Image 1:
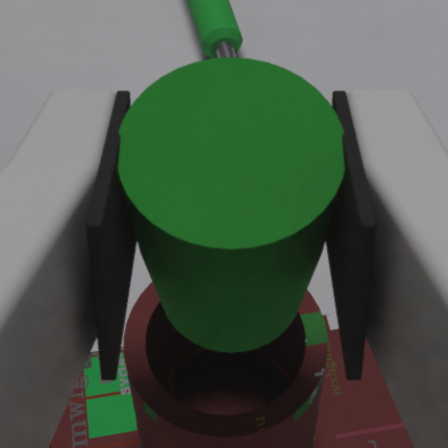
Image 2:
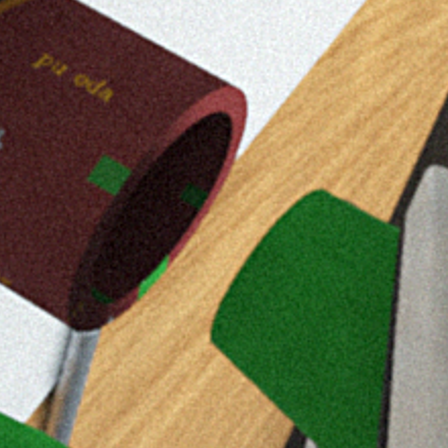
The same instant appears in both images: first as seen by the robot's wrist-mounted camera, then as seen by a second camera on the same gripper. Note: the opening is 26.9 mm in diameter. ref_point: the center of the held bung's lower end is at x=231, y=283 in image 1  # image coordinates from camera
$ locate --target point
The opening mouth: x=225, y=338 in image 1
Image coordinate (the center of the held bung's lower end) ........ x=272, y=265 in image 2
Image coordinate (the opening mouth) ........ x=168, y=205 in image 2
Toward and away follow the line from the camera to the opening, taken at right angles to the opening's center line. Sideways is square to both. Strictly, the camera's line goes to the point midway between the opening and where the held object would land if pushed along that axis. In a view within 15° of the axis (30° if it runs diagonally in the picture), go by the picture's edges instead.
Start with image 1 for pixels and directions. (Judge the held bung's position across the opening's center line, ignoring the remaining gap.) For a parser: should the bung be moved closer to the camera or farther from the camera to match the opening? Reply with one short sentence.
It should be moved closer to the camera.
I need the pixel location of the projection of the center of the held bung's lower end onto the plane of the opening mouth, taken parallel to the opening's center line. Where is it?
x=231, y=333
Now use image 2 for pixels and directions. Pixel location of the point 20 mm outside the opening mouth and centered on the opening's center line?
x=301, y=282
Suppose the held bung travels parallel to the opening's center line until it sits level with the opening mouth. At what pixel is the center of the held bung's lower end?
x=171, y=206
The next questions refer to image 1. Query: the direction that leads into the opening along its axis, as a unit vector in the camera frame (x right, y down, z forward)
[0.00, 0.65, 0.76]
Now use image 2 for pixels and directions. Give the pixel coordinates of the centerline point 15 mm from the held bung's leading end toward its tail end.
x=368, y=333
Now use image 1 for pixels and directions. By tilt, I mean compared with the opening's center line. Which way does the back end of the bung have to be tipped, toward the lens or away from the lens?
Away from the lens
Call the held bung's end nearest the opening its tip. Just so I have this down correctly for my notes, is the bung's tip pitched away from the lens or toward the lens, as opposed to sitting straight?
Away
